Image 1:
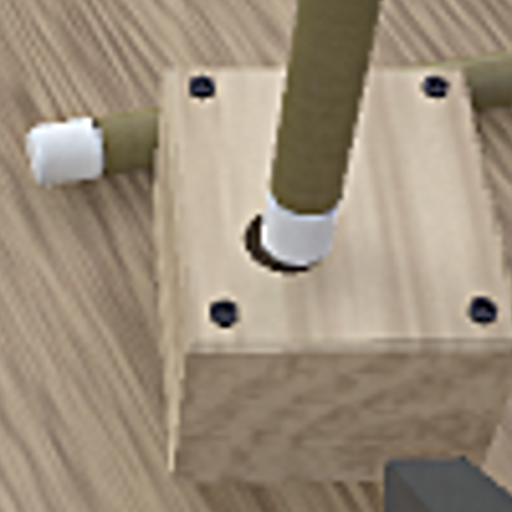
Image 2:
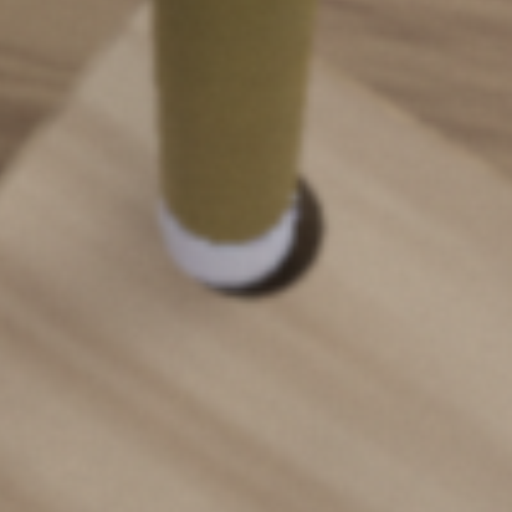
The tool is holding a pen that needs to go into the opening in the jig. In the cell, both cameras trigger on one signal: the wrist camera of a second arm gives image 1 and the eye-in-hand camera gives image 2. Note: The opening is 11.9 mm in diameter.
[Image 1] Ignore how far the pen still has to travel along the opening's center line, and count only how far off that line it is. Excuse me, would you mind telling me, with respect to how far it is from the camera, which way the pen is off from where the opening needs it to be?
Too near the camera
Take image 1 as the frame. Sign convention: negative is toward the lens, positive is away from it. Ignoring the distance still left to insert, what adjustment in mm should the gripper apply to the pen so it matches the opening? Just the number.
1
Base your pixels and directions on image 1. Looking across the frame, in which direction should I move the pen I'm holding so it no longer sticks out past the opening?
To the left.
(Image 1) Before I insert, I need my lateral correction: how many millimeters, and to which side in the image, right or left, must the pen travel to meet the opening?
1 mm, left
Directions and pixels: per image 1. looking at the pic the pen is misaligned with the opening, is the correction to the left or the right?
to the left
